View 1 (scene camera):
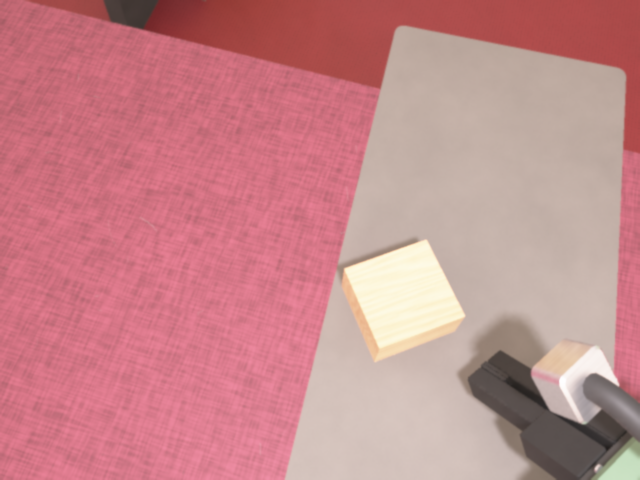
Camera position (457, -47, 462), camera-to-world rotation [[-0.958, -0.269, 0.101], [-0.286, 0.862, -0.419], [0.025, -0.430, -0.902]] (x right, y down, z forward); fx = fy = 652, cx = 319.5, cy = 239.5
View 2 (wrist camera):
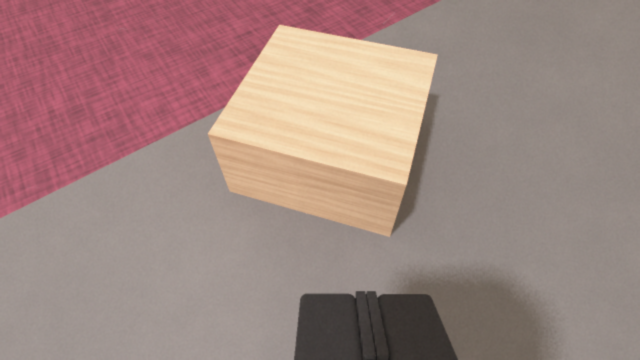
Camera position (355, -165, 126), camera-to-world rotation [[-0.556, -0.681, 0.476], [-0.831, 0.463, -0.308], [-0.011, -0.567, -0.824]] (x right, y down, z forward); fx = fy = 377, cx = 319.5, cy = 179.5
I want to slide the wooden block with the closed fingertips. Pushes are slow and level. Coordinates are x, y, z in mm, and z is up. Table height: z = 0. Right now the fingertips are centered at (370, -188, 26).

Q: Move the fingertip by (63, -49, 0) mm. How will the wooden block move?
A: It slides, and turns counterclockwise by about 30° (seen from above).

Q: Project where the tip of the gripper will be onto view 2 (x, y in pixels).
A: (365, 102)

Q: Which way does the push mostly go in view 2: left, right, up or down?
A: up
